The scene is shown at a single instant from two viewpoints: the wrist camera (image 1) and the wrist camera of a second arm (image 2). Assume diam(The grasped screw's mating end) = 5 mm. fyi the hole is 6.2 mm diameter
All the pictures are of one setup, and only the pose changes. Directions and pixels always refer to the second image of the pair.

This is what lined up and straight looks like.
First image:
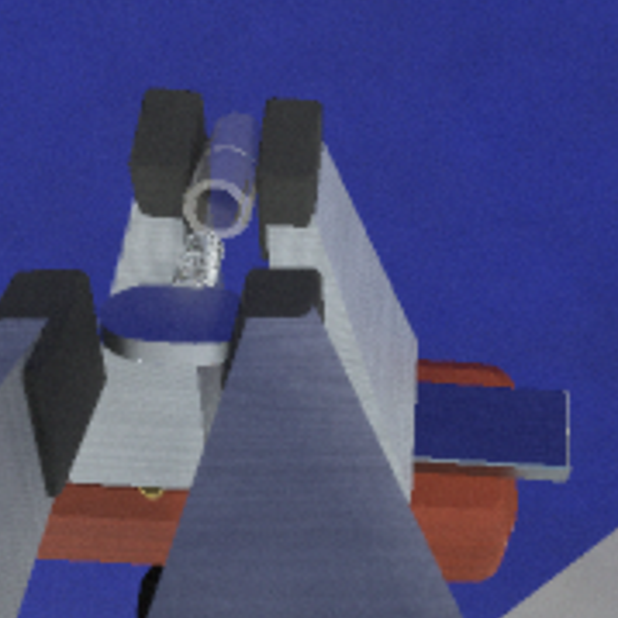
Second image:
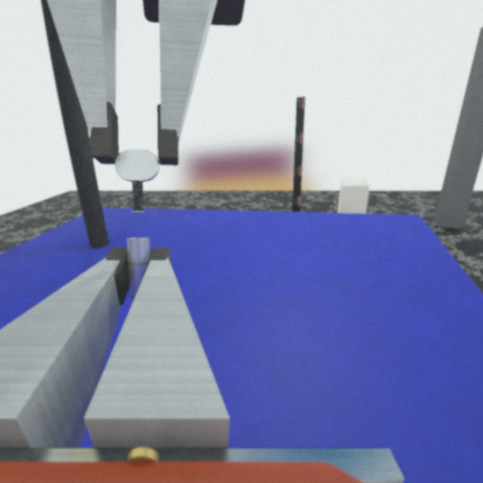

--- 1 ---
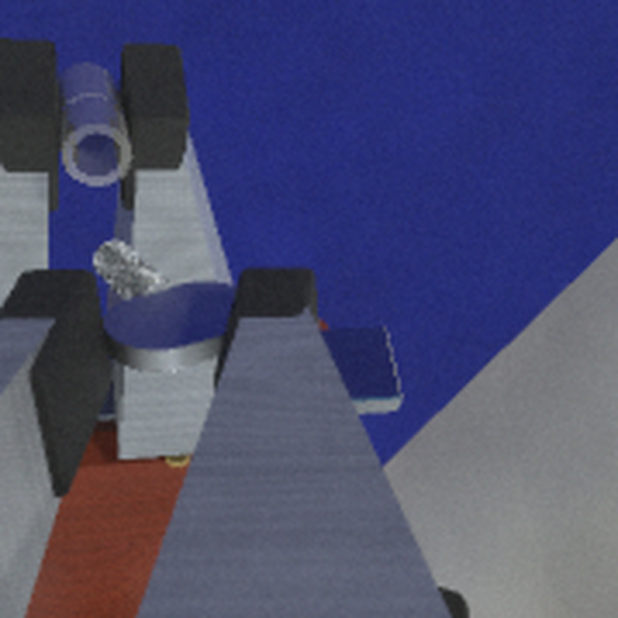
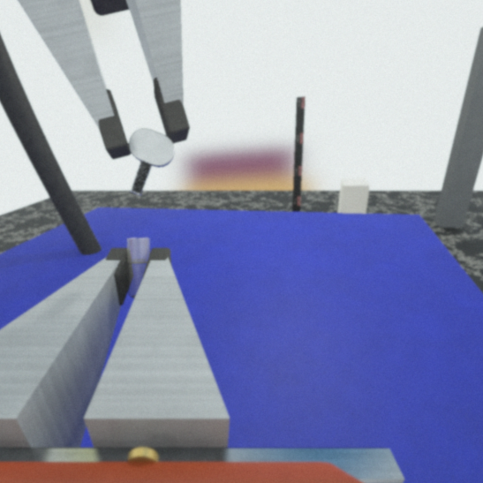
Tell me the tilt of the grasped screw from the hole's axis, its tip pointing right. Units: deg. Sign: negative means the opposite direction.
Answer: -20
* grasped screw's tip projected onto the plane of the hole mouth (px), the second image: (136, 238)
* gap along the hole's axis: 17.4 mm

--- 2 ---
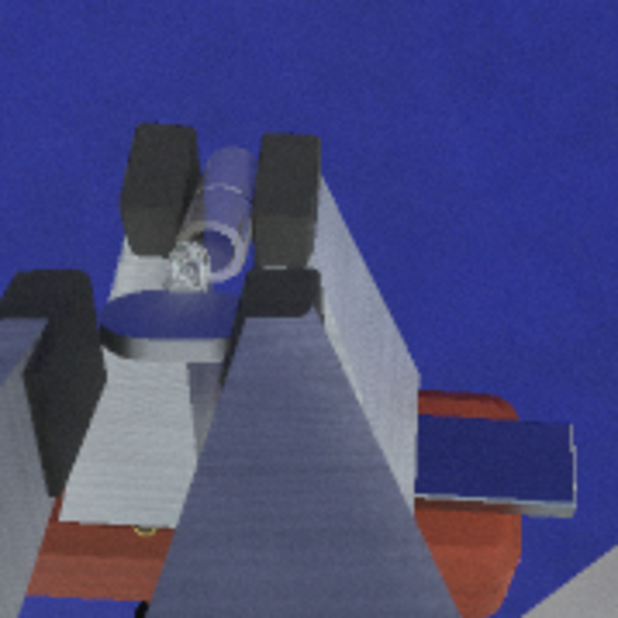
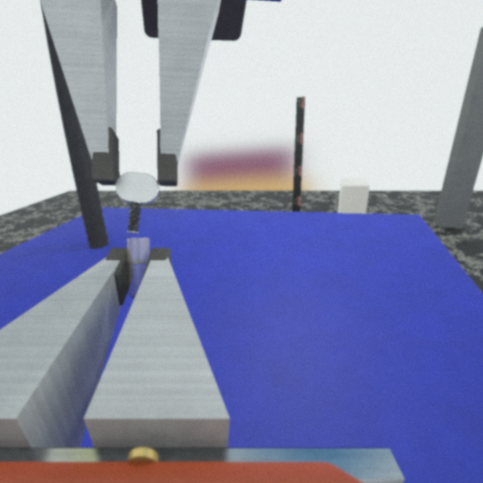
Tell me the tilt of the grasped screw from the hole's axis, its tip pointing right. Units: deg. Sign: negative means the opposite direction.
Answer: -7
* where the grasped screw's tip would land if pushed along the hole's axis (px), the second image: (132, 238)
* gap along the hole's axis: 2.3 mm

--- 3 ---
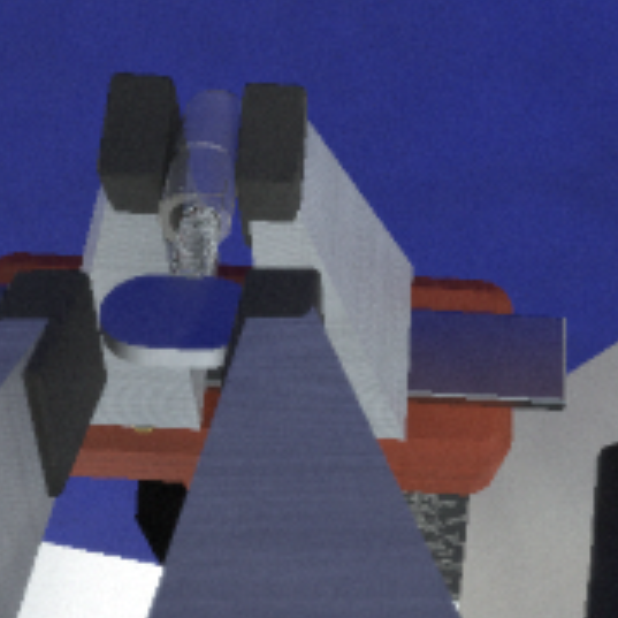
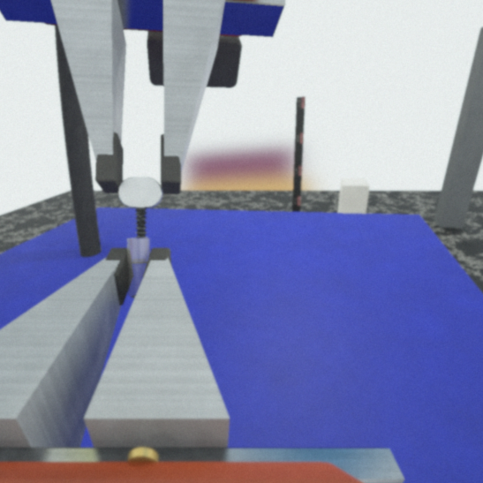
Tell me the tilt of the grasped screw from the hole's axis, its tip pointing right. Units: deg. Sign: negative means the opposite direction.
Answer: 0
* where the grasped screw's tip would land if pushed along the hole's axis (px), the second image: (141, 238)
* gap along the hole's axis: 0.2 mm

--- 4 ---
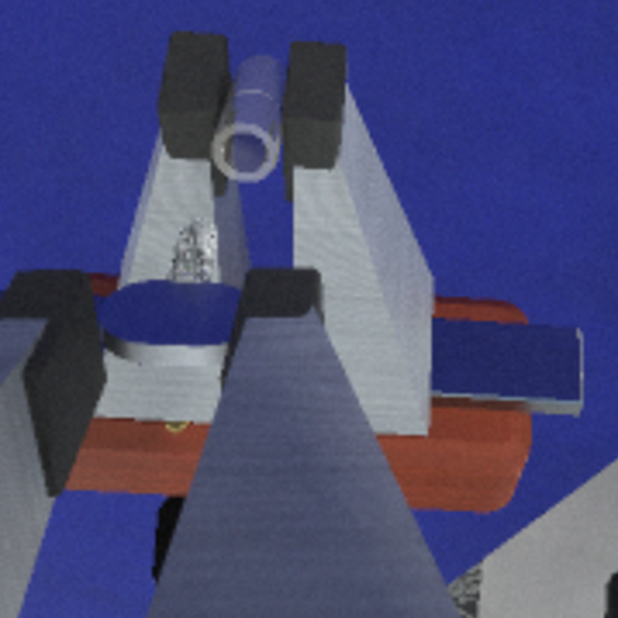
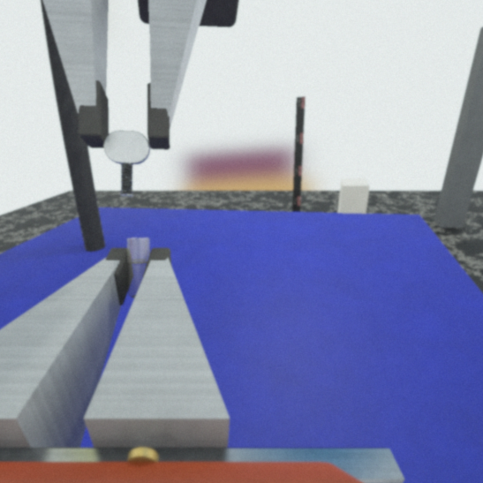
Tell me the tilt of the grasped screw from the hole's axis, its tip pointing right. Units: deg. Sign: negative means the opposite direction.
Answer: -2
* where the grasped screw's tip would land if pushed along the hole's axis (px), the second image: (127, 238)
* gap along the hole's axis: 16.8 mm

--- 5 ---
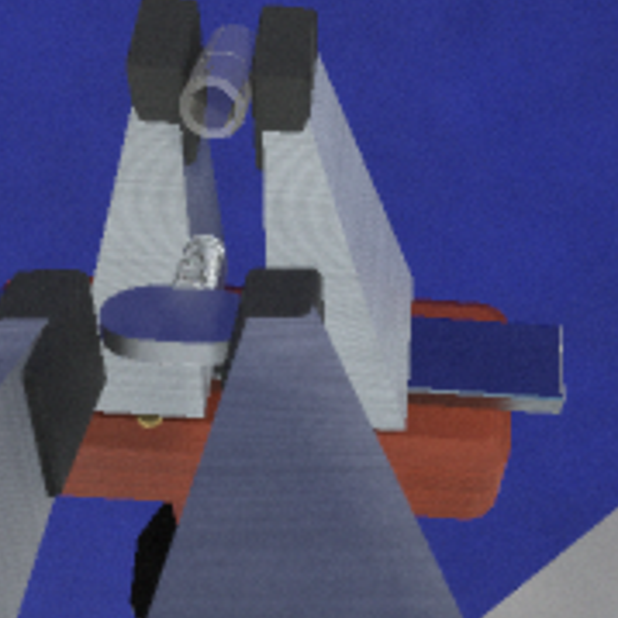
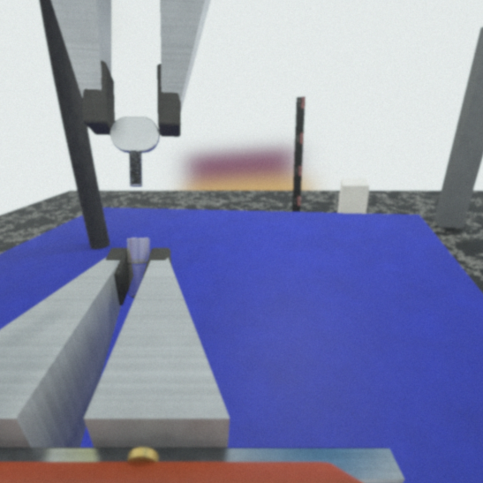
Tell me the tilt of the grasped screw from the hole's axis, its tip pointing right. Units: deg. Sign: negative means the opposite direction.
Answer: 0
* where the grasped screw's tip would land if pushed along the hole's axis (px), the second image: (137, 239)
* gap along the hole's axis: 19.3 mm
